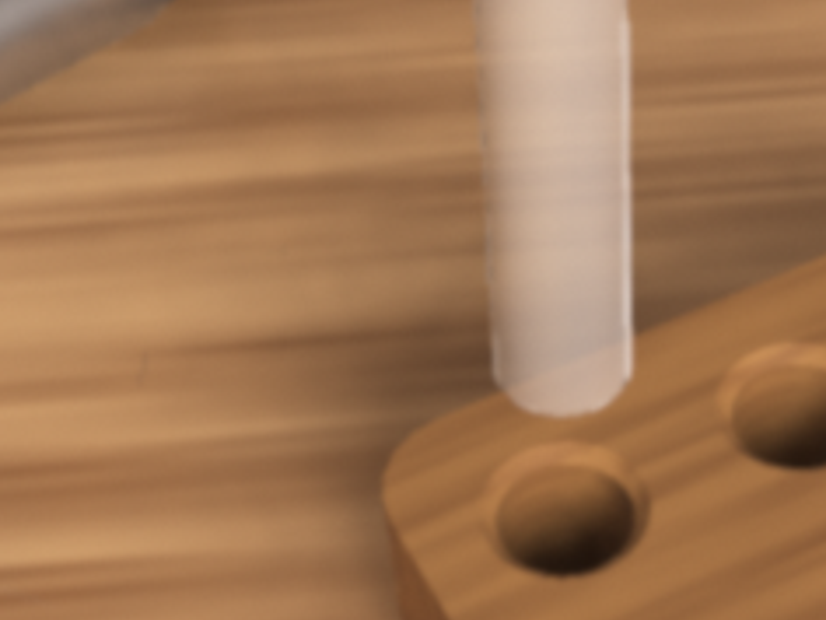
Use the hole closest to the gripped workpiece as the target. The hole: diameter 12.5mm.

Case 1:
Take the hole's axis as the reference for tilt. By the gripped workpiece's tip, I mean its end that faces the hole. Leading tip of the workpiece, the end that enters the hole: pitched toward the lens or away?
Toward the lens
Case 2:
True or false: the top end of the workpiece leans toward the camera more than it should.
False
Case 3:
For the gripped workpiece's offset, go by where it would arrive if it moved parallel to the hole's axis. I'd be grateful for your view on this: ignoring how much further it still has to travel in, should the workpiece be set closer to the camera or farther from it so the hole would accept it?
closer
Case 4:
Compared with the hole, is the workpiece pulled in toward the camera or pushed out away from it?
Pushed out
